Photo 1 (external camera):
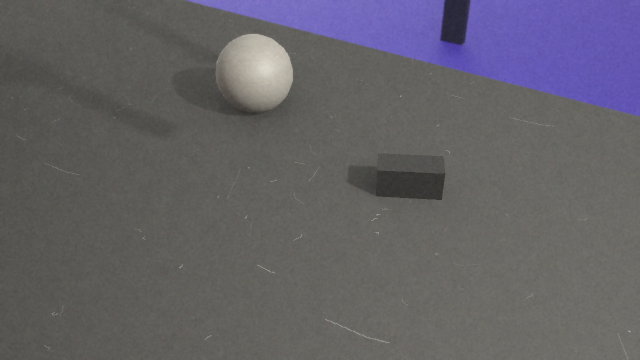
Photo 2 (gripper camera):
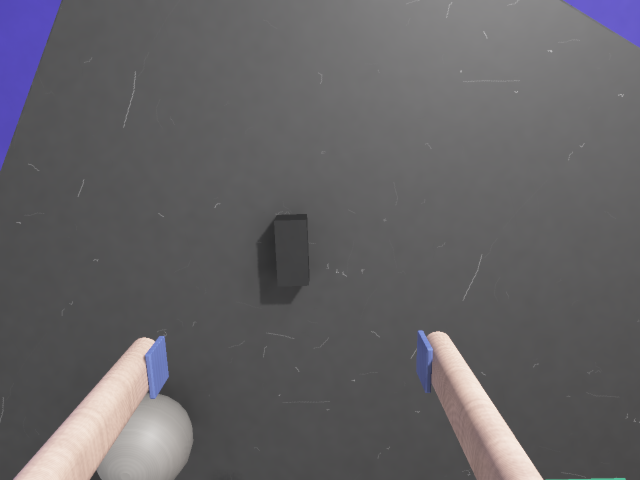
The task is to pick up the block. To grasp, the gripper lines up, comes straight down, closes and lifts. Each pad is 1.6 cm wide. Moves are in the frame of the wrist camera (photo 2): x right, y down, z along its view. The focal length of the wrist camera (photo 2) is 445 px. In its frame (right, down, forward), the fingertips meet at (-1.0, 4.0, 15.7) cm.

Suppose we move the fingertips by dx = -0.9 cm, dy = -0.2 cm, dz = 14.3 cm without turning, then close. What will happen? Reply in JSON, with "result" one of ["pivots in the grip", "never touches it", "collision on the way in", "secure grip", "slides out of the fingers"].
{"result": "never touches it"}

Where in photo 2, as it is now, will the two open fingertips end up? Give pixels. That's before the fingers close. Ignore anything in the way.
(226, 297) and (357, 294)

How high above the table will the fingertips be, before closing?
1.0 cm

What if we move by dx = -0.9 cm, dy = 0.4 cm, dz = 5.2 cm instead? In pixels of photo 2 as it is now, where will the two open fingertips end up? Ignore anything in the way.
(186, 336) and (374, 332)

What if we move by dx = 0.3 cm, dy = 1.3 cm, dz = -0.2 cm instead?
(173, 396) and (426, 390)

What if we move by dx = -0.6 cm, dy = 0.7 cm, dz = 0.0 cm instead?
(150, 375) and (400, 370)
